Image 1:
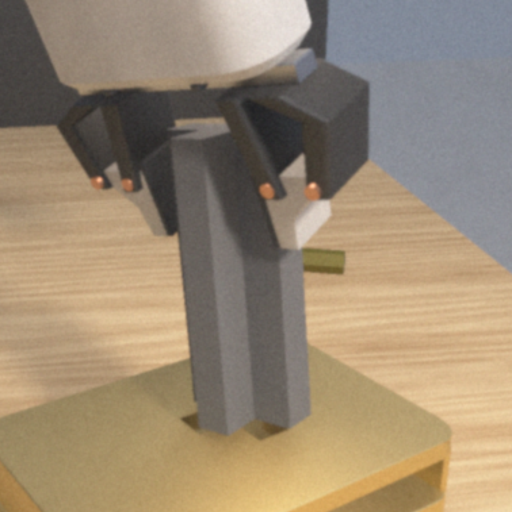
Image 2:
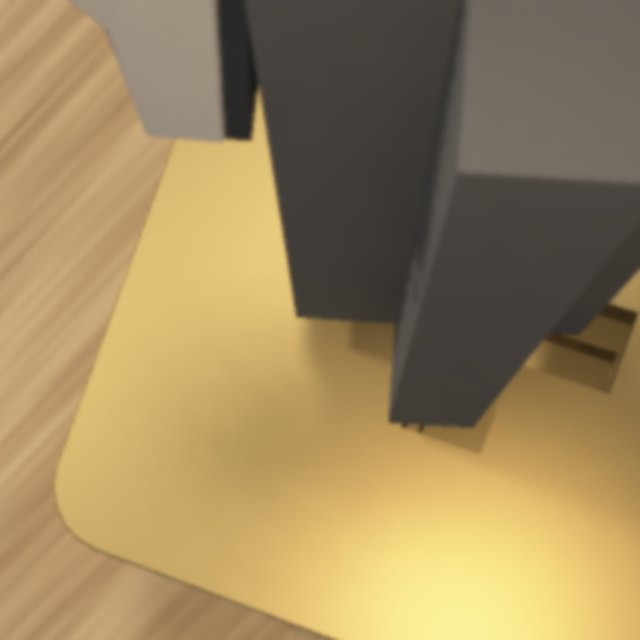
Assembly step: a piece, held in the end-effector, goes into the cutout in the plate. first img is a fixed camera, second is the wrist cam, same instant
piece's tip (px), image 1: (250, 407)
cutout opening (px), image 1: (238, 408)
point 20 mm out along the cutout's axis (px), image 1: (238, 358)
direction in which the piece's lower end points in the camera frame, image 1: [0.10, 0.95, 0.31]
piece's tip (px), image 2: (440, 284)
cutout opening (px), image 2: (488, 309)
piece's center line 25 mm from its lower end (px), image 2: (458, 227)
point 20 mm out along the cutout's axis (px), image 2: (490, 265)
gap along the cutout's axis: 4.2 mm
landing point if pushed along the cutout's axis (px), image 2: (440, 292)
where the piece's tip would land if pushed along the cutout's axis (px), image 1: (250, 418)

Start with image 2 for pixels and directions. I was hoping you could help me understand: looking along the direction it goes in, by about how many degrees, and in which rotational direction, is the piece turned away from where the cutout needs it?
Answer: 16° counterclockwise

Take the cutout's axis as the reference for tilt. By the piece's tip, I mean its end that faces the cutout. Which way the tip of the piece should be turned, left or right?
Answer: It should be turned to the right.

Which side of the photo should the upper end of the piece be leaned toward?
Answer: The left.

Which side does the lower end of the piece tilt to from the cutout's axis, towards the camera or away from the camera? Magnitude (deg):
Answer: 2 degrees away

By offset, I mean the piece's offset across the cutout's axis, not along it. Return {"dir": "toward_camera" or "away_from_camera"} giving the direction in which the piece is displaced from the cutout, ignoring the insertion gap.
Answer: {"dir": "away_from_camera"}

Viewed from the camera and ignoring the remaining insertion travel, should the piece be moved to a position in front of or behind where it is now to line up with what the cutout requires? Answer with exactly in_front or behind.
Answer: in_front

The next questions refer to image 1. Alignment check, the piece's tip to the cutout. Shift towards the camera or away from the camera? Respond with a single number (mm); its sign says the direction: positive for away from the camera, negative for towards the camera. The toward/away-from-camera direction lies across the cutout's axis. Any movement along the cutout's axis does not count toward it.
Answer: +6.1

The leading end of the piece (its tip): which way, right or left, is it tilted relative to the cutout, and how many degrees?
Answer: Right, 5°
